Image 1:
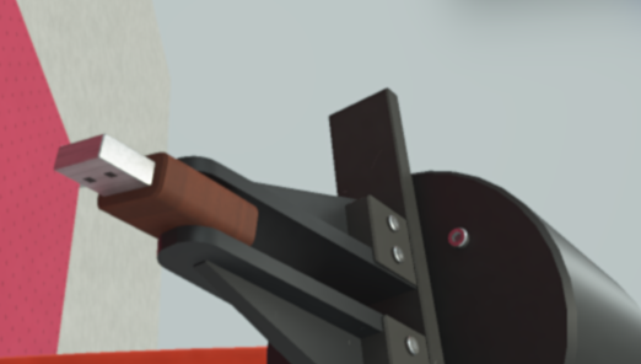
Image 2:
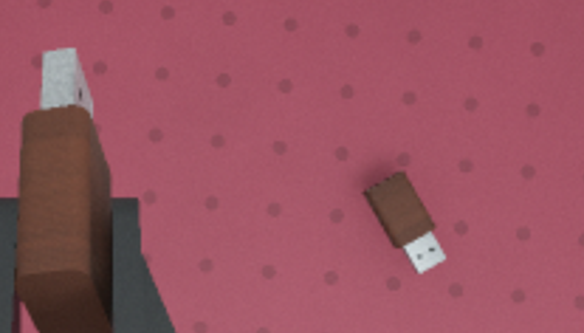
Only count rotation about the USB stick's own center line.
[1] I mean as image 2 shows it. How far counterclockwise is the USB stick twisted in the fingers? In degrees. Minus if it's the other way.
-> 12
